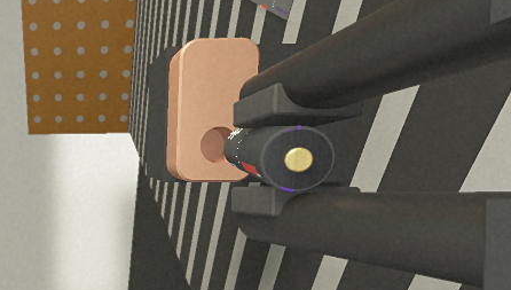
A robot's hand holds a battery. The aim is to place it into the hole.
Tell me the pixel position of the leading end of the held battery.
[246, 148]

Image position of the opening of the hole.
[219, 145]

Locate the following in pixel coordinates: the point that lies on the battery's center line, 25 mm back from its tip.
[266, 152]

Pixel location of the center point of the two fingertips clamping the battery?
[268, 158]

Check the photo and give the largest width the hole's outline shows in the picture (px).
38

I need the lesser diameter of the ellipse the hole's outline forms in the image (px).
36

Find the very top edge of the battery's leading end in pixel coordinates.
[248, 126]

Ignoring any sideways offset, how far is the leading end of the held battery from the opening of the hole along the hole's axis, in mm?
26.2 mm

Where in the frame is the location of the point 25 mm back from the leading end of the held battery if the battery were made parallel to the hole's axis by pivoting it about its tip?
[287, 148]

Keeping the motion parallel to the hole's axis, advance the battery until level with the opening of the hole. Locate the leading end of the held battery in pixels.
[217, 148]

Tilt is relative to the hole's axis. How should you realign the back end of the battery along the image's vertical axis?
Tilt it up

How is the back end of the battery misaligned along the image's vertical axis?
Tilted down

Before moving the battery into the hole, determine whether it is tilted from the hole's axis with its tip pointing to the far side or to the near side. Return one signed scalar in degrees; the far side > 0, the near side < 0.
11.8

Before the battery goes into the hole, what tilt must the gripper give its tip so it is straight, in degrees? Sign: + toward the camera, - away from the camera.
+11.8°

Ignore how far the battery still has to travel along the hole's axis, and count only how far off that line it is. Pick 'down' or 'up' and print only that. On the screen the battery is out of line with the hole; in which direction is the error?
down

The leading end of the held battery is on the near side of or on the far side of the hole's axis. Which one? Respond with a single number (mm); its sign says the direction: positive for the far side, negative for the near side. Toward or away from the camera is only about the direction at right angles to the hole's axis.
-0.4
